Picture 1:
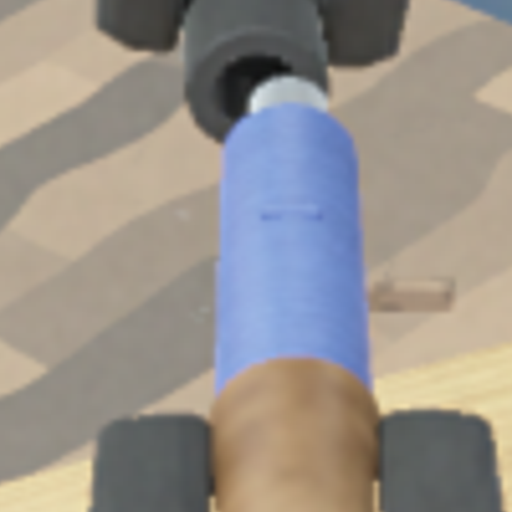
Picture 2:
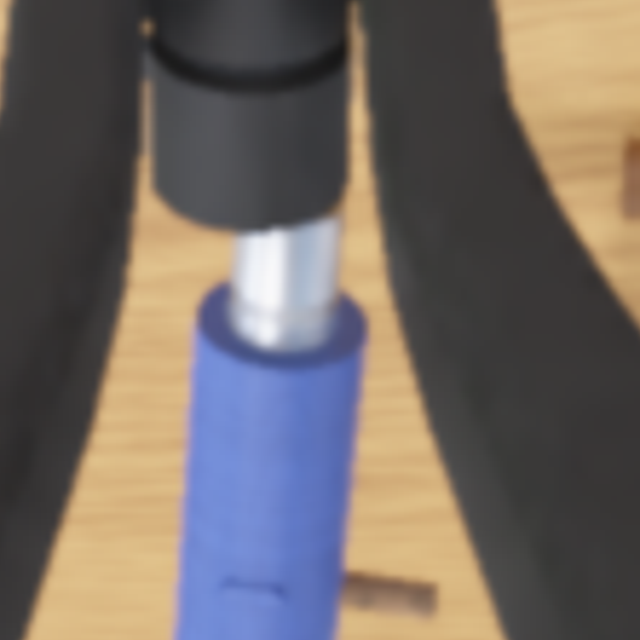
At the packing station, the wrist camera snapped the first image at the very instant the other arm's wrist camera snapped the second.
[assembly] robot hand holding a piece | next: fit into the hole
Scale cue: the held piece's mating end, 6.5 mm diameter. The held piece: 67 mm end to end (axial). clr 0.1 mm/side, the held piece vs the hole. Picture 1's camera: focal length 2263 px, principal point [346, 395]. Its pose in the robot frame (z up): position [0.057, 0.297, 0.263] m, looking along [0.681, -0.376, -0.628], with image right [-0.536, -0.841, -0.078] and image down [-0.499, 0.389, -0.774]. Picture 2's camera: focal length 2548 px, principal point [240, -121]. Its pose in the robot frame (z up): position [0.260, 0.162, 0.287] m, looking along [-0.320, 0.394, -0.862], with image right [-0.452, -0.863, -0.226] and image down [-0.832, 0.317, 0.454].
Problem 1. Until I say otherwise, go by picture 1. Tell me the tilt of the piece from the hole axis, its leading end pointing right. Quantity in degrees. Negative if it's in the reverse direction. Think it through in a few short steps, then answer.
Leading end at [288, 111]
30 mm back along its center line: [292, 314]
If it were straight, that would be at [315, 332]
The difference has a component of 20.4 px left
At about 14.35 px/mm, that's 20.4 / 14.35 = 1.4 mm
Its rear end leans asin(1.4 / 30) = 3° that way, so its leading end points right
So: +3
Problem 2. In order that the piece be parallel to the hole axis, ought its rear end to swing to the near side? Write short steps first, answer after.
Leading end at [288, 111]
30 mm back along its center line: [292, 314]
If it were straight, that would be at [315, 332]
The difference has a component of 20.2 px to the near side
At about 11.57 px/mm, that's 20.2 / 11.57 = 1.7 mm
Its rear end leans asin(1.7 / 30) = 3° that way, so its leading end points to the far side
So: no
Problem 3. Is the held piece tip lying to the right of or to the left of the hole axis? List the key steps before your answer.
Leading end at [288, 111], hole at [257, 93]
Gap along the axis ≈ 1.5 mm
Pushed straight in, it lands at [287, 102]
Its miss has a component of 28.5 px right
Scale that way ≈ 12.39 px/mm
Offset = 28.5 / 12.39 = 2.3 mm
So: right
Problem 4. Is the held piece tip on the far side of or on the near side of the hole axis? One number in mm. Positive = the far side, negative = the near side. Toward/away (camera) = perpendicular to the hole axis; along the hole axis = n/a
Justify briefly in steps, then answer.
Picture 1: leading end at [288, 111], hole at [257, 93]
Picture 2: leading end at [292, 197], hole at [250, 181]
Let g be the gap along the axis, d the offset away from picture 1's camera, and s the offset to the right in picture 1
s ≈ 2.3 mm
In picture 1 it looks 1.7 mm out along the axis: 0.51 g + 0.86 d - 0.01 s = 1.7
In picture 2 it looks 0.9 mm out along the axis: 0.83 g - 0.54 d + 0.12 s = 0.9
Solving: g = 1.5 mm, d = 1.1 mm
So: +1.1
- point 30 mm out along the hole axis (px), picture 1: [279, 310]
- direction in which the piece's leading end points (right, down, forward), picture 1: [-0.03, -0.57, 0.82]
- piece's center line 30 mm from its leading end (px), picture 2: [258, 602]
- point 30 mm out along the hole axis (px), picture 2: [247, 576]
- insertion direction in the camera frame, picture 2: [0.00, -0.89, -0.46]
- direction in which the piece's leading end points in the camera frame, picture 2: [0.06, -0.91, -0.41]
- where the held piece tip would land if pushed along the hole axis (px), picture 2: [292, 176]
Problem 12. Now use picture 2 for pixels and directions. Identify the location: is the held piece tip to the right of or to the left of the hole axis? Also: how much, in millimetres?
right, 2.5 mm
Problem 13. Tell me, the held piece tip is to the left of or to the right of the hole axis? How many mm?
right, 2.5 mm
